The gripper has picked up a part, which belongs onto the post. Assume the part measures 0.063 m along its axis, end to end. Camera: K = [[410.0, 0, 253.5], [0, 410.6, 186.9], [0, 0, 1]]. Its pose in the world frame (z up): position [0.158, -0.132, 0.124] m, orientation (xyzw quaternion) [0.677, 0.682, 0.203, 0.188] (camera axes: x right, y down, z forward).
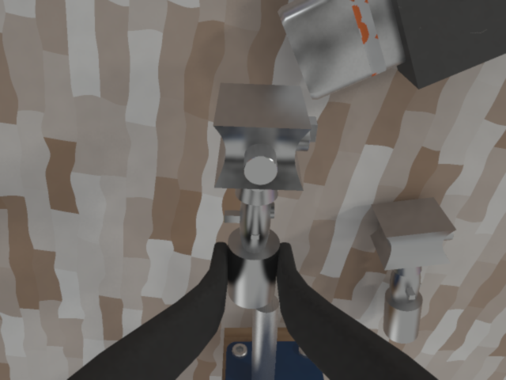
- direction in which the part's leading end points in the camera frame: [-0.04, 0.82, 0.57]
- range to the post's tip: 13.8 cm

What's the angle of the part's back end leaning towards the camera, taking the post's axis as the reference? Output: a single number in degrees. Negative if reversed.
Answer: 3

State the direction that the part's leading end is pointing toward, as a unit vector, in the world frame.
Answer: [1.00, -0.03, -0.05]

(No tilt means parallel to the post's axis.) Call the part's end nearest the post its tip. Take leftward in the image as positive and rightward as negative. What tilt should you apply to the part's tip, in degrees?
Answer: -2°

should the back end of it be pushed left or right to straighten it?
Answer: left
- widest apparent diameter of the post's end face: 26 px
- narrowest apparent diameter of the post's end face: 20 px
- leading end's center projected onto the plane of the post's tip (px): [251, 303]
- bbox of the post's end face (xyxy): [252, 292, 279, 312]
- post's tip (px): [265, 302]
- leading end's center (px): [251, 290]

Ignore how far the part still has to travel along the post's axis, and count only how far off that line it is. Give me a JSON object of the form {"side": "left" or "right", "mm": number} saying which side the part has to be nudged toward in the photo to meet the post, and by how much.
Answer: {"side": "right", "mm": 4.8}

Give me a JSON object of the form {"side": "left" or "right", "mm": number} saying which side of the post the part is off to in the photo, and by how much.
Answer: {"side": "left", "mm": 4.8}
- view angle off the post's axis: 42°

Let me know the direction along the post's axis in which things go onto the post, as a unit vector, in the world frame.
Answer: [1.00, 0.00, 0.00]
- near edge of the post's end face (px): [265, 312]
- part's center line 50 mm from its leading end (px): [258, 152]
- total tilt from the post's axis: 3°
